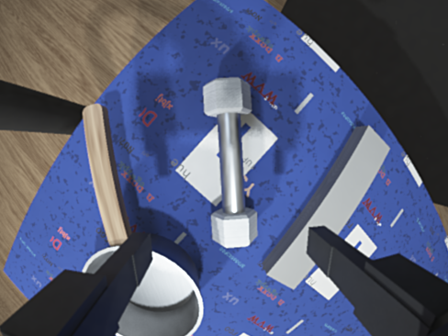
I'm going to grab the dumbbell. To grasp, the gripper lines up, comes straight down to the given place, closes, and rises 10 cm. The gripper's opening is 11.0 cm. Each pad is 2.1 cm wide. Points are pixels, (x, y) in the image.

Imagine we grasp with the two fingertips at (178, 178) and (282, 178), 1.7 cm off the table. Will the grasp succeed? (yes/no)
yes
